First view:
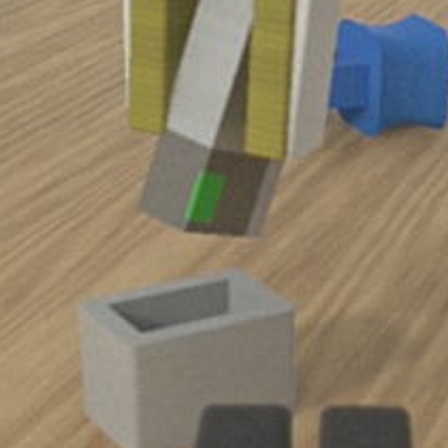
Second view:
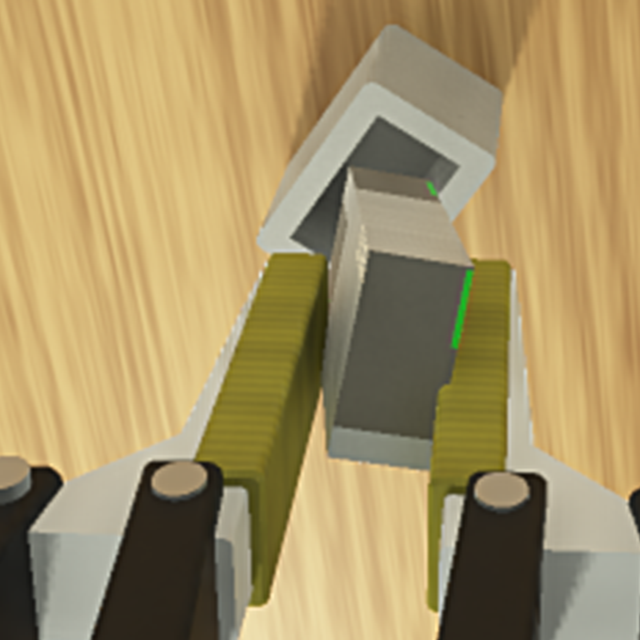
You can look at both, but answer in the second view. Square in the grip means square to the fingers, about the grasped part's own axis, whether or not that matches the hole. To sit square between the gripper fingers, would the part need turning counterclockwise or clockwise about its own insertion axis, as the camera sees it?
Counterclockwise

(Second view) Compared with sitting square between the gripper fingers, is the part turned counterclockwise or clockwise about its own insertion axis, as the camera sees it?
Clockwise

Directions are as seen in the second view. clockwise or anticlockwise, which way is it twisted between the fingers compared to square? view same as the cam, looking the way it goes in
clockwise

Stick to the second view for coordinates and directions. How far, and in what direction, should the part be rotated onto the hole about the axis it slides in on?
21 degrees clockwise

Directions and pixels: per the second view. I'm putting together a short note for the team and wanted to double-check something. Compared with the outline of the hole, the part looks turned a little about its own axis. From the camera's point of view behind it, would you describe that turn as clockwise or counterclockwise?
Counterclockwise

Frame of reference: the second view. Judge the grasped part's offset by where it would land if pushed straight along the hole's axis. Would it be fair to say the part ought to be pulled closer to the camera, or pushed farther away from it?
pushed

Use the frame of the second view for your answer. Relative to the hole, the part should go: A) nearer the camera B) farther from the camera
B

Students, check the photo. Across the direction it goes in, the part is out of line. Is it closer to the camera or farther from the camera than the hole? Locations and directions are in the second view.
Closer

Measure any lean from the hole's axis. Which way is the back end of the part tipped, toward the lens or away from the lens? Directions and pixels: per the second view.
Toward the lens

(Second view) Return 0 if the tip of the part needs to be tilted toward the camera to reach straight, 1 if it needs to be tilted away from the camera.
0

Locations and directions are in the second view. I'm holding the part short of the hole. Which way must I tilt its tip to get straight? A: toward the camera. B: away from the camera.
A

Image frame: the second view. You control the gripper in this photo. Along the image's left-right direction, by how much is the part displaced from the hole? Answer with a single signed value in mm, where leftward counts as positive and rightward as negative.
-2 mm

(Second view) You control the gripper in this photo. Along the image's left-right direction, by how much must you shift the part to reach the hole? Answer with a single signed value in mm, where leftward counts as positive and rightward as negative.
+2 mm

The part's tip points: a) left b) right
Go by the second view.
a
